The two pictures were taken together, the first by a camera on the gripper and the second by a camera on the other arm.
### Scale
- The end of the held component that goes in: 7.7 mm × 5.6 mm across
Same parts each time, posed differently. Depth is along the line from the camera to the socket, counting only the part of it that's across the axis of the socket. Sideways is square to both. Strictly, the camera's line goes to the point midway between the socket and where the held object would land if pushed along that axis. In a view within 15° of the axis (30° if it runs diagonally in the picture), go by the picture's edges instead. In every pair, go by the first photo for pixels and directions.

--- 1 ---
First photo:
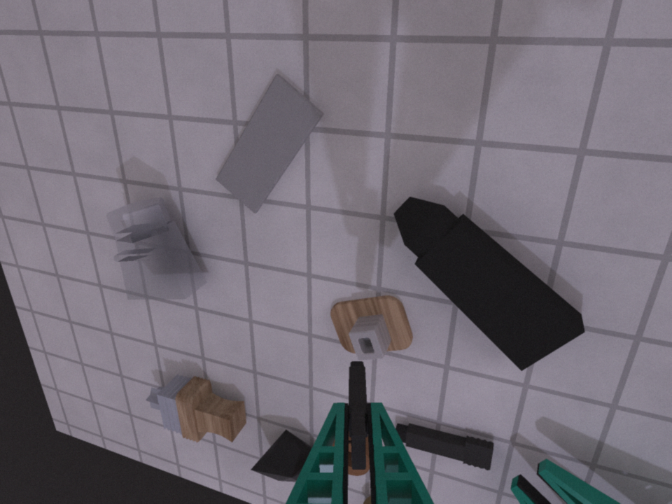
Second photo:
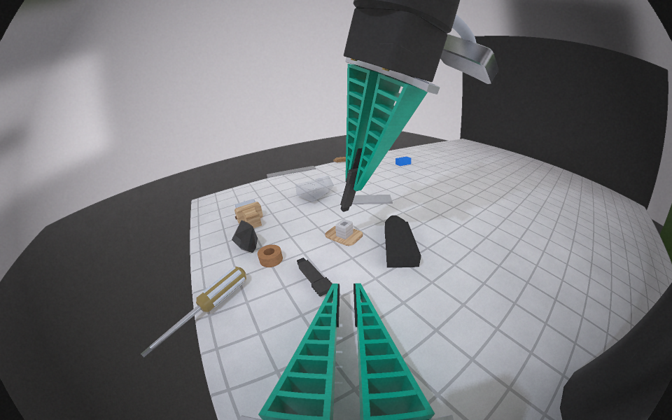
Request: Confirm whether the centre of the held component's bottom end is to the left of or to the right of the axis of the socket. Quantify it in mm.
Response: right, 1.1 mm
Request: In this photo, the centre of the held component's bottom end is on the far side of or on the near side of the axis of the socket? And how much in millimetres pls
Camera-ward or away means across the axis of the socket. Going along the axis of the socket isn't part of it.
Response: near side, 0.8 mm
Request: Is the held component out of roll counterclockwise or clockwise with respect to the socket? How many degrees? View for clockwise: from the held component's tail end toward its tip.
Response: clockwise, 17°
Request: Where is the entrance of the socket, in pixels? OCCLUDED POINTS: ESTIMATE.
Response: (365, 346)
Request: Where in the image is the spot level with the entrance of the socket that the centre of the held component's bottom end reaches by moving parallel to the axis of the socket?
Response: (368, 346)
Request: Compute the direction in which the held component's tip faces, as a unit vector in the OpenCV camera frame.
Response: [0.03, -0.33, 0.94]

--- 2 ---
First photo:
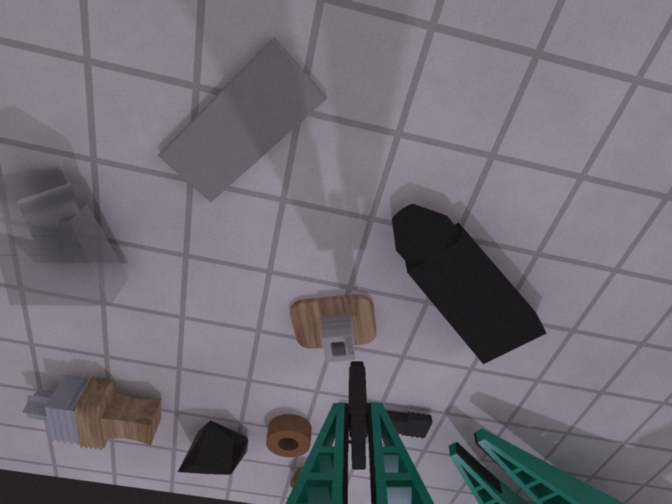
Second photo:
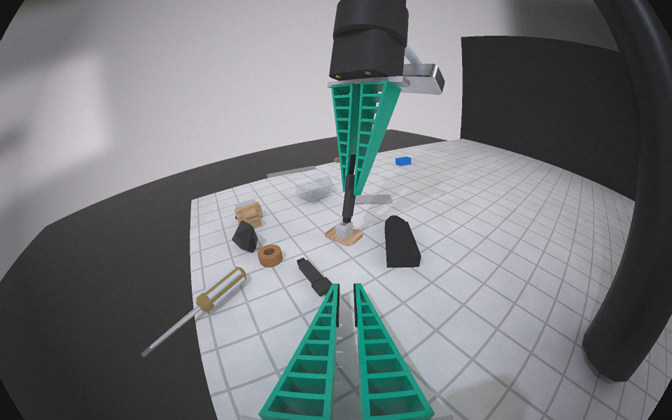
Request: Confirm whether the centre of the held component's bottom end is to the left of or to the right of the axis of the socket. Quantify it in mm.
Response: right, 7.9 mm
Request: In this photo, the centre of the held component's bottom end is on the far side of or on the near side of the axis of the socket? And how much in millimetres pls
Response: far side, 4.5 mm
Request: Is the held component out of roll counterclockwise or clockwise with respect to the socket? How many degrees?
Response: clockwise, 5°
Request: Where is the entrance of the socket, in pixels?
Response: (338, 349)
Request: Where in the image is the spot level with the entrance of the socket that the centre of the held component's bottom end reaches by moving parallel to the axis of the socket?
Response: (356, 357)
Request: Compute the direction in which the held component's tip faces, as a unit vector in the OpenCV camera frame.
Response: [0.03, -0.33, 0.94]
